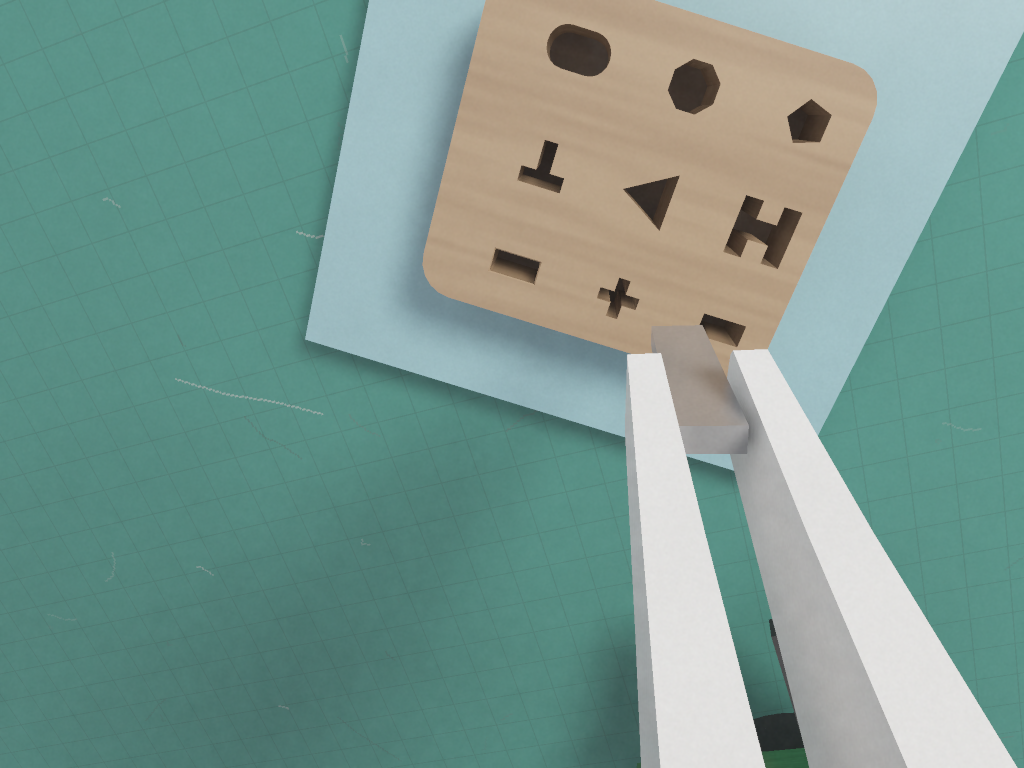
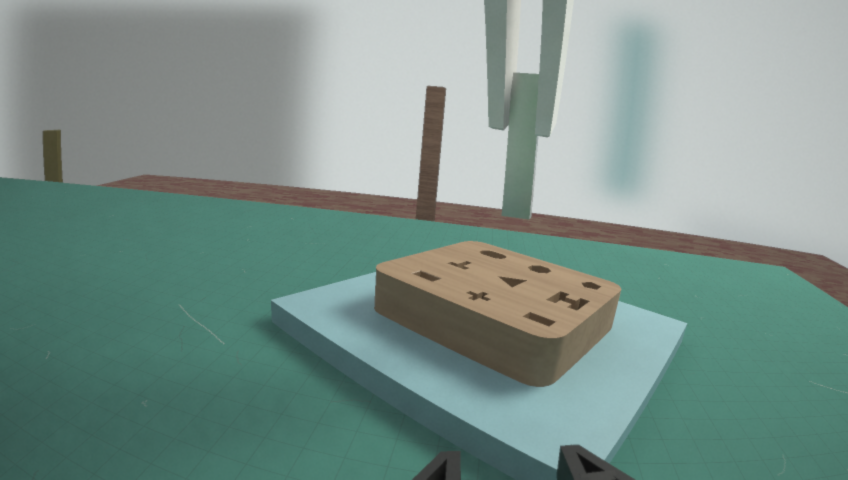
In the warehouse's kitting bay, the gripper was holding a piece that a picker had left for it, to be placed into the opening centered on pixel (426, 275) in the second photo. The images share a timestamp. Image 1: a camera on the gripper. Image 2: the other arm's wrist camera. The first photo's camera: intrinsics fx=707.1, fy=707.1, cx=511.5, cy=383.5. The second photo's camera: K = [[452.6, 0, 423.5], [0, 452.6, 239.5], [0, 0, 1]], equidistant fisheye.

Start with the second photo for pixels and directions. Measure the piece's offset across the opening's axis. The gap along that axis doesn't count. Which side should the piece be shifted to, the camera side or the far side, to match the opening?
The far side, 21.0 mm.

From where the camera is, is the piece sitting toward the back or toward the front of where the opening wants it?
front

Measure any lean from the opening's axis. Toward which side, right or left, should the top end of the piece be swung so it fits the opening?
right

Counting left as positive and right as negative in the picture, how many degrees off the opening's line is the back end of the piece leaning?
2°

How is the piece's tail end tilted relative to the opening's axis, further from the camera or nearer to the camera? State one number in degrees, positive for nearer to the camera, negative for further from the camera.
-1

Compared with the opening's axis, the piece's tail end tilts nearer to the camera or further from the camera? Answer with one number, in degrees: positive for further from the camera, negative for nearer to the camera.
1

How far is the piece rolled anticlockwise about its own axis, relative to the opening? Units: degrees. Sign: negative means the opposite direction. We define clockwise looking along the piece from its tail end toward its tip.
20

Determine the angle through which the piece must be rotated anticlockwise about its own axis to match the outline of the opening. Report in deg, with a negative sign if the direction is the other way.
-20
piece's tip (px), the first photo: (676, 335)
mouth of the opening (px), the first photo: (514, 266)
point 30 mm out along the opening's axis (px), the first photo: (504, 290)
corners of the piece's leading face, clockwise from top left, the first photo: (651, 326), (702, 325), (701, 345), (651, 346)
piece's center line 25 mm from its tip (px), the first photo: (687, 369)
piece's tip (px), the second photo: (516, 216)
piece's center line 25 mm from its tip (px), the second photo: (521, 157)
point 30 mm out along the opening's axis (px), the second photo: (431, 216)
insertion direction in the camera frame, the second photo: [-0.08, 0.96, 0.27]
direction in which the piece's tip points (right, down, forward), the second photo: [-0.05, 0.97, 0.25]
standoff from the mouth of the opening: 38.8 mm
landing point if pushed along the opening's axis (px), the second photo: (504, 301)
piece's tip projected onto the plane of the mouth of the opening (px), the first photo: (659, 296)

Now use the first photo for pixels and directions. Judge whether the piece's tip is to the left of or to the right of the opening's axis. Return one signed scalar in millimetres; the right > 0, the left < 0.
42.4

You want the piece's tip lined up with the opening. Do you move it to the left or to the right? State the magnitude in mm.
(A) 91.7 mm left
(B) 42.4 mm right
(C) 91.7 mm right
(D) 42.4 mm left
D
